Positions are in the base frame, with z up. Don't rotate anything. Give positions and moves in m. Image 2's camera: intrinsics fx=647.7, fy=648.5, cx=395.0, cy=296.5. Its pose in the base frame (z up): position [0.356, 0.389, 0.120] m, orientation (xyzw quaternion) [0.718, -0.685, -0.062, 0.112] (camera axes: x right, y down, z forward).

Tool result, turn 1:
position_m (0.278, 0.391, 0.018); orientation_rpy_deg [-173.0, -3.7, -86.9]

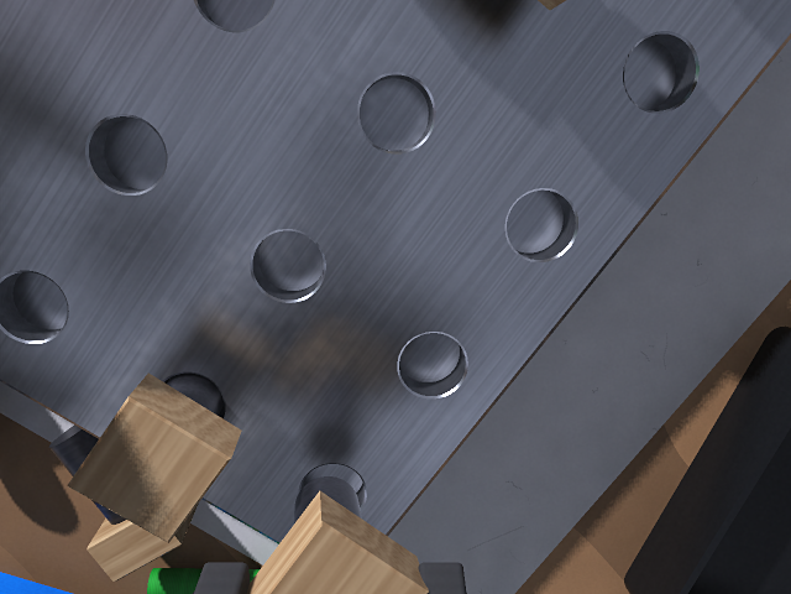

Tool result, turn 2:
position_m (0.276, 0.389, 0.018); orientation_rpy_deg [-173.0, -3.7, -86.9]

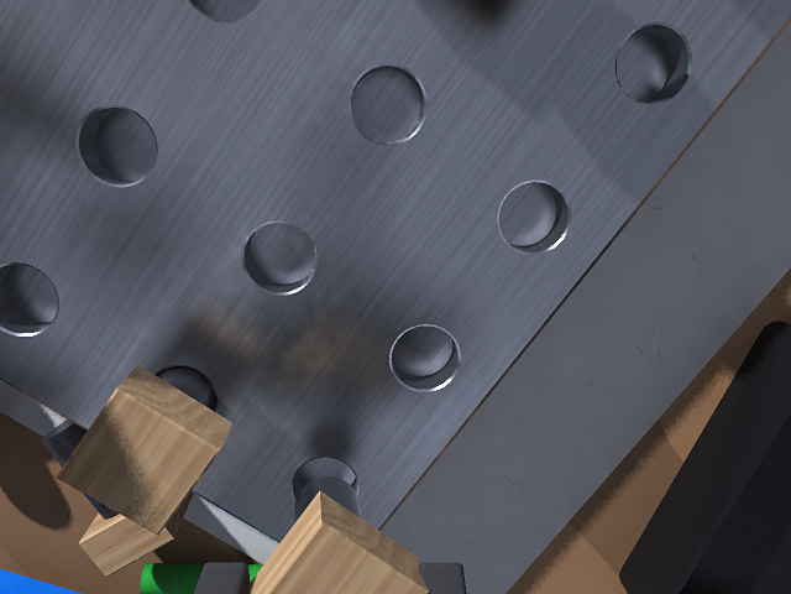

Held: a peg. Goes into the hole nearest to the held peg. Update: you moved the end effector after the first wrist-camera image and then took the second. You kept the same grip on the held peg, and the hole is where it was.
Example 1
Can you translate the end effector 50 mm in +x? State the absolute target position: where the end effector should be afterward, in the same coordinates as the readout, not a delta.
(0.326, 0.389, 0.018)
